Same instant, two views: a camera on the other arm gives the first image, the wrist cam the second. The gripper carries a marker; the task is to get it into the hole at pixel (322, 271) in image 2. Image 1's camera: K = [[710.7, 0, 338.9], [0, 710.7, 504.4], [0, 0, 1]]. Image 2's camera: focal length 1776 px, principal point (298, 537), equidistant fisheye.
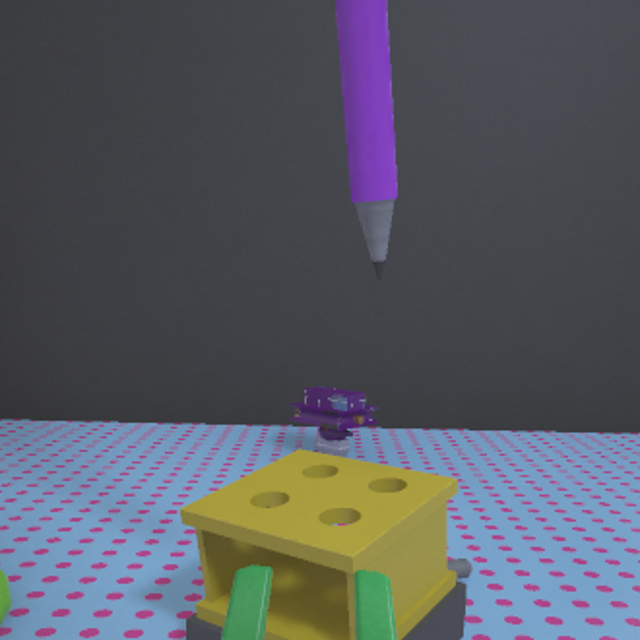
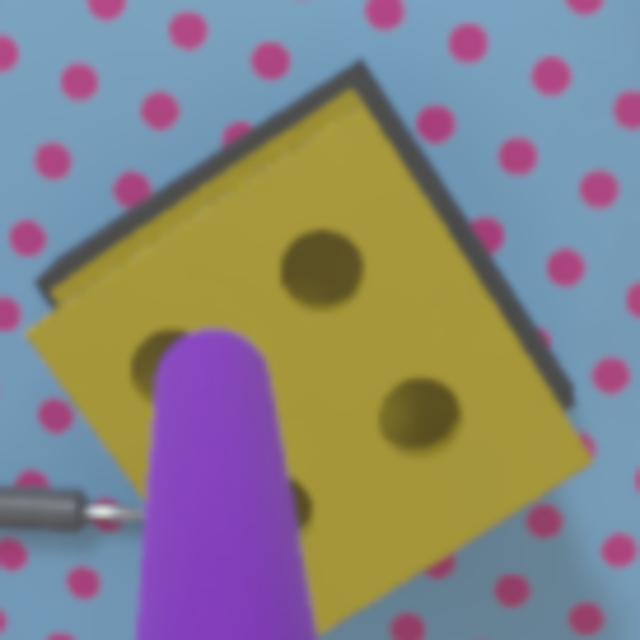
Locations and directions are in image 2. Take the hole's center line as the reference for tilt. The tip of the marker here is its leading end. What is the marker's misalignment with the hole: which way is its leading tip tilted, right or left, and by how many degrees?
Left, 2.4 degrees

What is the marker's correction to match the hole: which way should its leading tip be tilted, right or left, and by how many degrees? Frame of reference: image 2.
Right, 2.4 degrees

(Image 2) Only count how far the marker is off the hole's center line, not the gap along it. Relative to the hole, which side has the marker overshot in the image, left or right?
Left

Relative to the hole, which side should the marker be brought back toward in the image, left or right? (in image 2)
Right

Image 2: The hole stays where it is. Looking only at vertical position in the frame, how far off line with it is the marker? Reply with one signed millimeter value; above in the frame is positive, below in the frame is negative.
+3.1 mm

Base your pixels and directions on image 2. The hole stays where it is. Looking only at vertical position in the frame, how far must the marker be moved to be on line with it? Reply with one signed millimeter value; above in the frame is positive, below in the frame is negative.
-3.1 mm

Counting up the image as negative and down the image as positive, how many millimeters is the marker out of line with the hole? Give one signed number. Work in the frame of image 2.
-3.1 mm
